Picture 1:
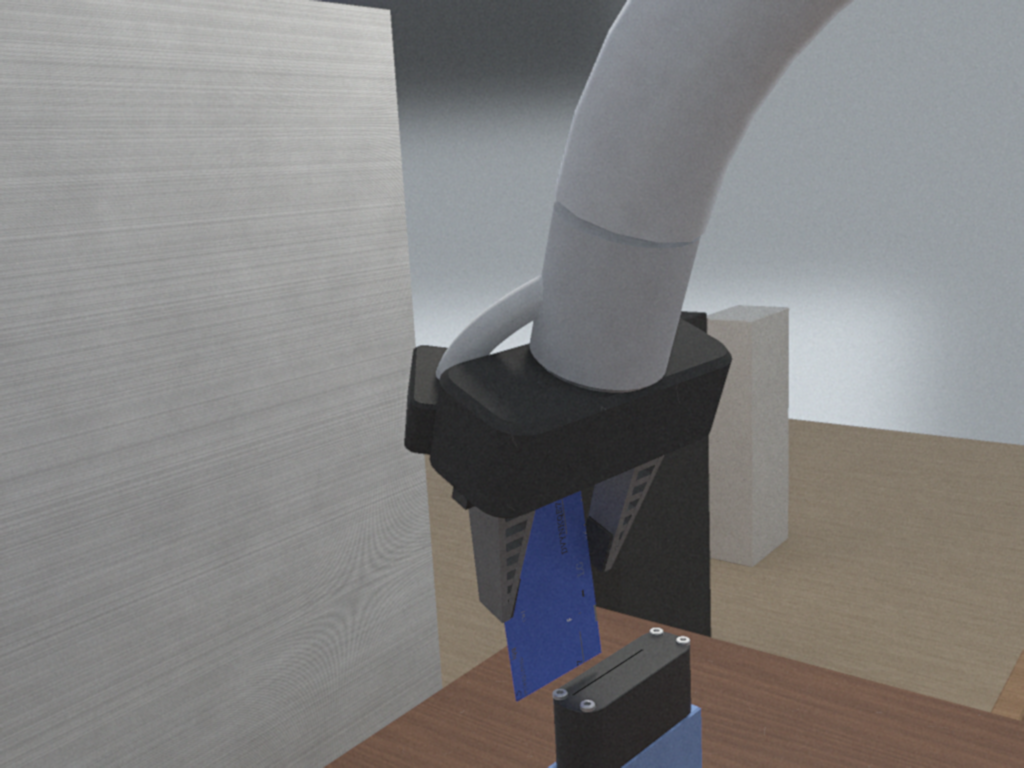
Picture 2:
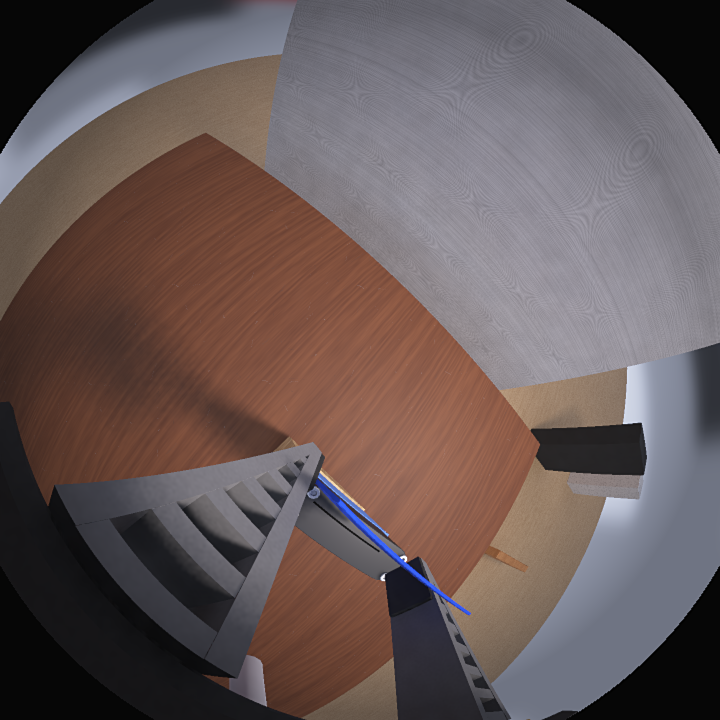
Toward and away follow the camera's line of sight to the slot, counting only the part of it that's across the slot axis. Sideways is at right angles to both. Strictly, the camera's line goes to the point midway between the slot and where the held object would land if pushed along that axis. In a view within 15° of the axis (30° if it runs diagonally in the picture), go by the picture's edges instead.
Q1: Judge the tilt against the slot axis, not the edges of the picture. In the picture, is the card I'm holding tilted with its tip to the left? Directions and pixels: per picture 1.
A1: No
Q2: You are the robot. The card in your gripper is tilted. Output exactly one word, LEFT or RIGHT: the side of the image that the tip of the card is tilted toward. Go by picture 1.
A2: RIGHT
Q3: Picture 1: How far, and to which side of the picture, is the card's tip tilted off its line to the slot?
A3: 5° to the right
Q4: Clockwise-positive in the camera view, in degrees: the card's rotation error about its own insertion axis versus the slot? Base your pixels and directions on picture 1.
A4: 6°
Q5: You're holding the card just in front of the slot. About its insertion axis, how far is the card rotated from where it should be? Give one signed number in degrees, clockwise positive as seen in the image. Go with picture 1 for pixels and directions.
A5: +6°
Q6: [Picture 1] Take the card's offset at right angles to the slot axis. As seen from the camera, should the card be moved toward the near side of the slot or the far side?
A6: far
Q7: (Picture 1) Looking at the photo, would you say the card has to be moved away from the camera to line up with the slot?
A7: Yes
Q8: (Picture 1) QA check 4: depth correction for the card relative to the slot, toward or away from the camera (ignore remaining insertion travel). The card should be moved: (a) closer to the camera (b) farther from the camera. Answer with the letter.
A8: b
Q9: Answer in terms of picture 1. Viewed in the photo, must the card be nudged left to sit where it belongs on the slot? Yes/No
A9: No
